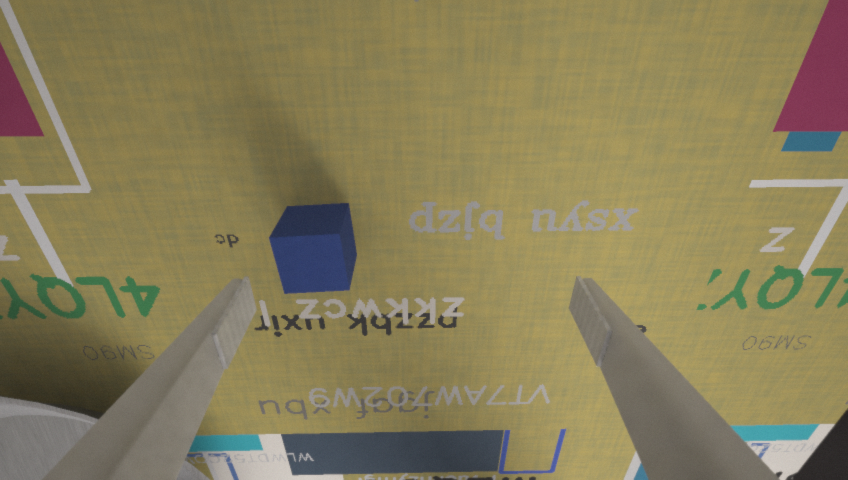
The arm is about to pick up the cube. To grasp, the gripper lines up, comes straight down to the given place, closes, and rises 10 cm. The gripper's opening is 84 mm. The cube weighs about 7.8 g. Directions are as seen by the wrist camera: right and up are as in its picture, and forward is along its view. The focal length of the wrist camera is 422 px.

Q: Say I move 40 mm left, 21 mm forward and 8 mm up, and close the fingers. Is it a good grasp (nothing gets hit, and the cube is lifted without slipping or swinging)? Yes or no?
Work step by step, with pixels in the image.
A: Open fingertips: [152, 258] and [422, 258]
Their height above the table: 15 mm
Way in: clear.
The fingers overlap it by 6 mm from their tips.
Width at the pads: 20 mm
Once gripped, the pads press on it head-on.
Weight: about 7.8 g
Center of mass: [317, 247], 2 mm horizontally from the middle of where it's gripped
The pads can hold that.
Answer: Yes

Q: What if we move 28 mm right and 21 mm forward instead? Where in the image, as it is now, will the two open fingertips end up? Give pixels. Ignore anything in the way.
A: [371, 284] and [638, 284]
